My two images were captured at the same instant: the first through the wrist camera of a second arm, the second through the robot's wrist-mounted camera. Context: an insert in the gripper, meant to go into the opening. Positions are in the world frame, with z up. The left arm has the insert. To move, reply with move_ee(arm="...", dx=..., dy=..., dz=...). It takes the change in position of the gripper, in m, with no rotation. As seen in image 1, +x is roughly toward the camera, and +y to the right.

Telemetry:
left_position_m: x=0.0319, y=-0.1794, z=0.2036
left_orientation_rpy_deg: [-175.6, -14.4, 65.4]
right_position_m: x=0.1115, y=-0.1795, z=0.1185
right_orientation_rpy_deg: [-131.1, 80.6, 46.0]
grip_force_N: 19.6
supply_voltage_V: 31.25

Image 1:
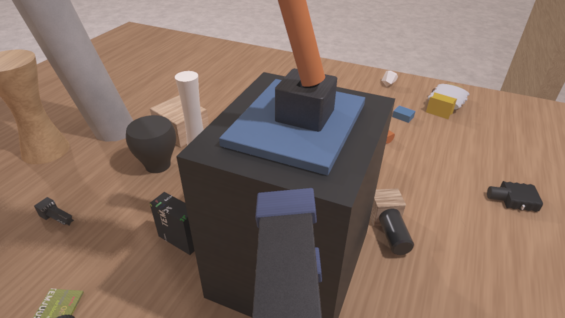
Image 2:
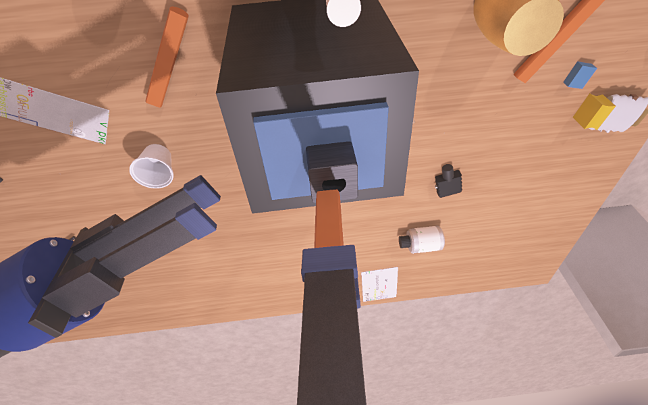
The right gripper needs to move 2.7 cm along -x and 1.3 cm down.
move_ee(arm="right", dx=-0.0270, dy=0.0000, dz=-0.0130)
